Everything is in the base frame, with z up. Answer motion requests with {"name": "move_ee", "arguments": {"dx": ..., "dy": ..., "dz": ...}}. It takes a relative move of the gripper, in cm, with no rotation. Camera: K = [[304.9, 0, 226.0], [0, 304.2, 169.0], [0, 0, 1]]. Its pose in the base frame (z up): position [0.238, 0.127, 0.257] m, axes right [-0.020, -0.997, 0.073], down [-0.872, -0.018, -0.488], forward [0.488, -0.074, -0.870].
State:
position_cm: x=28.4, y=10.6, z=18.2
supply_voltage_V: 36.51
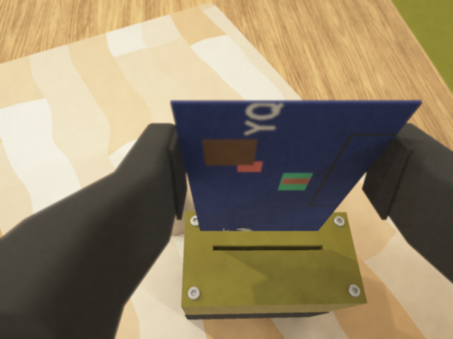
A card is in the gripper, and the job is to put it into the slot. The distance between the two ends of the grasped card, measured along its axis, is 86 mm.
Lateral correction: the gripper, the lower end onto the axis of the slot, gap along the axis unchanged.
{"name": "move_ee", "arguments": {"dx": -0.4, "dy": -0.7, "dz": 0.0}}
